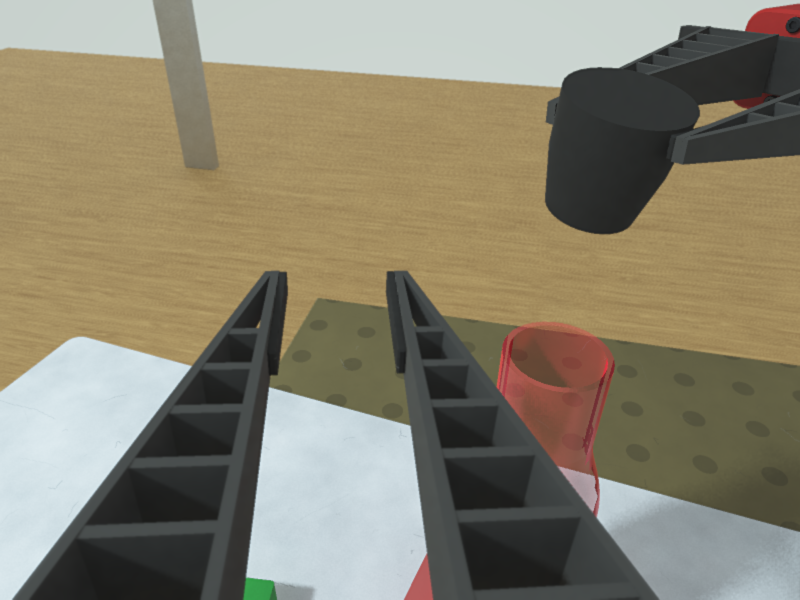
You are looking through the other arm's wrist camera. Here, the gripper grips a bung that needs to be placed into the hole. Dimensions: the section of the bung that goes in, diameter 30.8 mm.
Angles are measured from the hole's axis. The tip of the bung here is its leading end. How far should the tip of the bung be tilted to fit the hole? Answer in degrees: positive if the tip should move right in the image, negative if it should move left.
+7.2°
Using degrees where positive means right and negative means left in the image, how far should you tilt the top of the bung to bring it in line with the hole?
-7.2°
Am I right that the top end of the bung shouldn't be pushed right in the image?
Yes
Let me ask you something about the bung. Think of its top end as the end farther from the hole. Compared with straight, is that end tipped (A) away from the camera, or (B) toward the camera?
B
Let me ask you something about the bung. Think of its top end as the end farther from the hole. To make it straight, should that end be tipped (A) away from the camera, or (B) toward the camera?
A
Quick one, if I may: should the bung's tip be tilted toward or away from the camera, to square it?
Toward
